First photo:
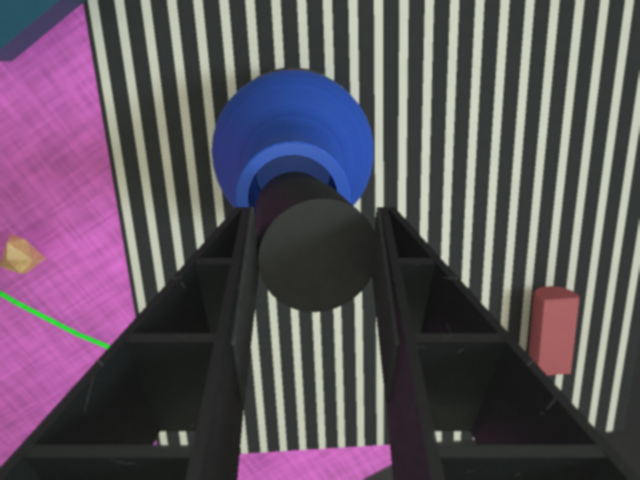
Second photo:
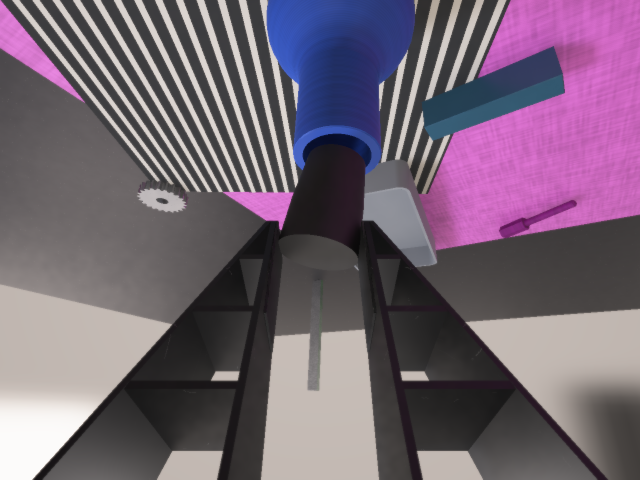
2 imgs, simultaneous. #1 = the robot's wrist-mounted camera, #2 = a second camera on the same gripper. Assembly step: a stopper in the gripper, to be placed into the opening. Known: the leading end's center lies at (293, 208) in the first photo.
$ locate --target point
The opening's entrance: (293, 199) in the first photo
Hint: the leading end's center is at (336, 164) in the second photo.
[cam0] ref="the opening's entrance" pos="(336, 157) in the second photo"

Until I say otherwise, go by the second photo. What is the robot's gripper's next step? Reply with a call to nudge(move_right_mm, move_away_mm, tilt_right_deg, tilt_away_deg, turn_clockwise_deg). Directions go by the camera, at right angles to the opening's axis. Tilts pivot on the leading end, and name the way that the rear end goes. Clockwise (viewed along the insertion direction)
nudge(0.1, 1.5, 9, 1, 0)
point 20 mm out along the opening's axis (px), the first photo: (293, 221)
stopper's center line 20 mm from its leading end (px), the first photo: (306, 233)
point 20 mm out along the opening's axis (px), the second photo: (335, 205)
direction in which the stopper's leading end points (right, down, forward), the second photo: [0.19, -0.88, 0.43]
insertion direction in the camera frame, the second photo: [0.04, -0.91, 0.42]
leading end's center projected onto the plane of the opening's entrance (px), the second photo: (336, 154)
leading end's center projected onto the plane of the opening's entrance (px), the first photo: (293, 204)

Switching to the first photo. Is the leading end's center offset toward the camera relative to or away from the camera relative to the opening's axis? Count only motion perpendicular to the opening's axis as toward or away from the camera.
away

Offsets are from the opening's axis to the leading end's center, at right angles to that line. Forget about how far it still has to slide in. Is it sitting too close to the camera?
No

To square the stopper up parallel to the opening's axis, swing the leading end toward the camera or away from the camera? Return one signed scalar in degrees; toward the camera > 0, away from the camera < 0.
-1
